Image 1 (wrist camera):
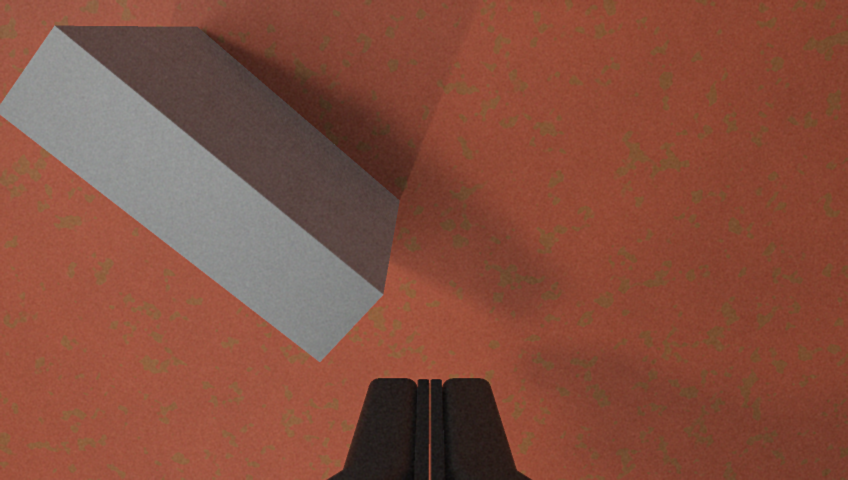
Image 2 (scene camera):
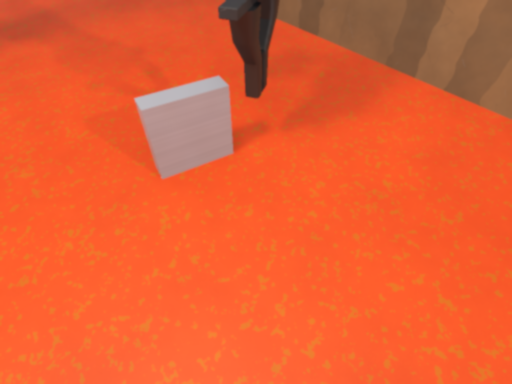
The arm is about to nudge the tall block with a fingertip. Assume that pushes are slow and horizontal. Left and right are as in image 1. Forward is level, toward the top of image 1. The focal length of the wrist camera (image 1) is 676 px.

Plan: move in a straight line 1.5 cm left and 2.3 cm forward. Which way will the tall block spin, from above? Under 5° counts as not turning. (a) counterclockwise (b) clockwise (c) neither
c

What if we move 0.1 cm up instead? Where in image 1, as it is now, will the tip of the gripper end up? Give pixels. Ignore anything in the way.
(429, 405)

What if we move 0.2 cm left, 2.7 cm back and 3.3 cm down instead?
(421, 429)
